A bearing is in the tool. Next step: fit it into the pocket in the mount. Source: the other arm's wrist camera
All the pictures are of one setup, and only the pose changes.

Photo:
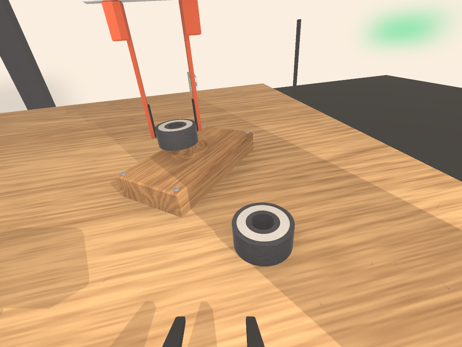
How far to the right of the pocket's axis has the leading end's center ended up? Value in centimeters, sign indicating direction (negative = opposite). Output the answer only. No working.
-0.9
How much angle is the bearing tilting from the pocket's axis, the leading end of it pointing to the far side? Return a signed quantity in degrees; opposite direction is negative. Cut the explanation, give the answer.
0
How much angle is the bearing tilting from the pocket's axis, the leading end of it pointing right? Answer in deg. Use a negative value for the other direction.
0

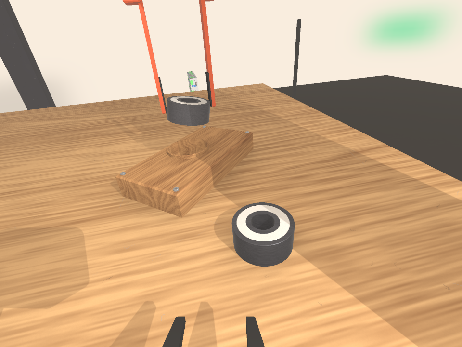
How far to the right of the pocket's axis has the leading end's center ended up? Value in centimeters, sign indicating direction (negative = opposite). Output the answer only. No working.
0.6
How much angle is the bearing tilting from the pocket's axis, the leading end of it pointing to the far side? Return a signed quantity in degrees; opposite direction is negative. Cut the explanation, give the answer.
0
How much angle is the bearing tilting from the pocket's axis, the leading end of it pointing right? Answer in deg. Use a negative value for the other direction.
-10

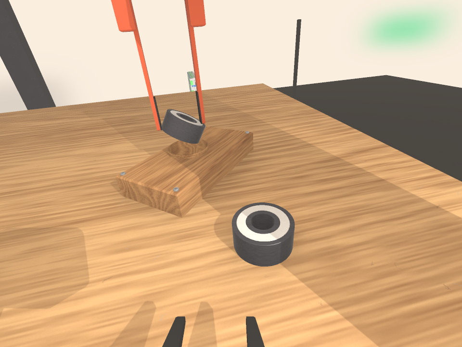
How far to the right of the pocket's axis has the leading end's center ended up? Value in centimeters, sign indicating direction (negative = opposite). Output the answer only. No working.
-0.6
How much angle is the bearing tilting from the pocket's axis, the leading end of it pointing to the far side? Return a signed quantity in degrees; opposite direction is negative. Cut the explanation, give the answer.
-2
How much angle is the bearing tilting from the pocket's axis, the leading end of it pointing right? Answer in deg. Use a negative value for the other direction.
-30

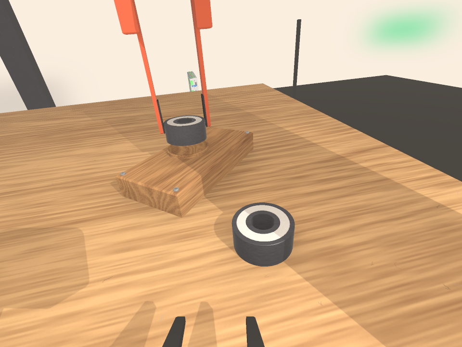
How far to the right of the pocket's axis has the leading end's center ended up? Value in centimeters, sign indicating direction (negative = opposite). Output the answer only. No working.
0.0
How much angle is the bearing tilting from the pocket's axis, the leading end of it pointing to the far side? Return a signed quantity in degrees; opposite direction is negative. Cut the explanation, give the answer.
-2
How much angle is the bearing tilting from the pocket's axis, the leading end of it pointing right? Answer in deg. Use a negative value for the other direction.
-2

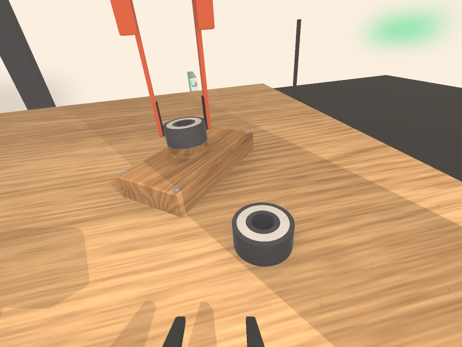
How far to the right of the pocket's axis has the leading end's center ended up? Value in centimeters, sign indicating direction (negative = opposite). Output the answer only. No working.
0.1
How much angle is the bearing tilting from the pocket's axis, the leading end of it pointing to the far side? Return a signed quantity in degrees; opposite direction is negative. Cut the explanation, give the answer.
-1
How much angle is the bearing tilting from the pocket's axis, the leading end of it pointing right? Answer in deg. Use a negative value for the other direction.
1
